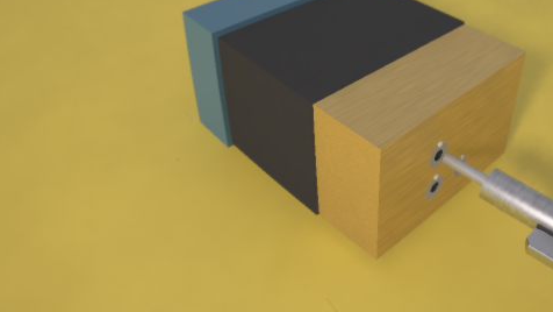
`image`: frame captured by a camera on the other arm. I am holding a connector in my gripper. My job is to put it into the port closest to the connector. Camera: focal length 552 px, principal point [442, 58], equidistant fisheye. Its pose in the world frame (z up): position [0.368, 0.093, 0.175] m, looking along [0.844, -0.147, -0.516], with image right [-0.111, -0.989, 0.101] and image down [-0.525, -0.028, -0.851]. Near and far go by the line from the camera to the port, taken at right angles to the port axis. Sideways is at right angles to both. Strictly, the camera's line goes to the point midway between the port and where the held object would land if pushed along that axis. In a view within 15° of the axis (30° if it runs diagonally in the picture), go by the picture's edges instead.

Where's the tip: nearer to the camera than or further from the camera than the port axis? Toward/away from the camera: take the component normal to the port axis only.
nearer

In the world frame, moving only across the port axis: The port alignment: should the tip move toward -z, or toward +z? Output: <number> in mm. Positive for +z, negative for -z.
-2.1

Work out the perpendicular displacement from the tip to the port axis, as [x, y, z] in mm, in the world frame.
[0.9, -0.9, -2.1]

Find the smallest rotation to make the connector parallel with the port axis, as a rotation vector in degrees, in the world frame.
[0, 0, -1]

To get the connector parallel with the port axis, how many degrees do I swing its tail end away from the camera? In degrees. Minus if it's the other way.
-0.7

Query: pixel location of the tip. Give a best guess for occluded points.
[444, 156]

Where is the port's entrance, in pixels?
[438, 155]

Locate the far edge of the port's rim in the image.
[441, 156]

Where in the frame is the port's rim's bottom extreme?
[435, 160]

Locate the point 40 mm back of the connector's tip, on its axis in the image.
[548, 217]

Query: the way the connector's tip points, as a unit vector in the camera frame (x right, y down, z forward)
[-0.78, -0.39, 0.48]

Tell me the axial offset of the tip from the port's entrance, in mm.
3.2 mm

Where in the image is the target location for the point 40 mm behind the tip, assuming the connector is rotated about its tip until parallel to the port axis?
[547, 217]

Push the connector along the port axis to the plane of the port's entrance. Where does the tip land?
[436, 152]
